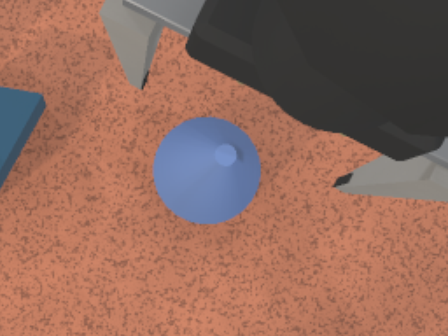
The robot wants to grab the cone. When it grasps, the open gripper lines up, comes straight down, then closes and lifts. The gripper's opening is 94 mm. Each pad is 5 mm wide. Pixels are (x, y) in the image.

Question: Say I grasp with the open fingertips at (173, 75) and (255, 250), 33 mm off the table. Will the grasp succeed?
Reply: Yes
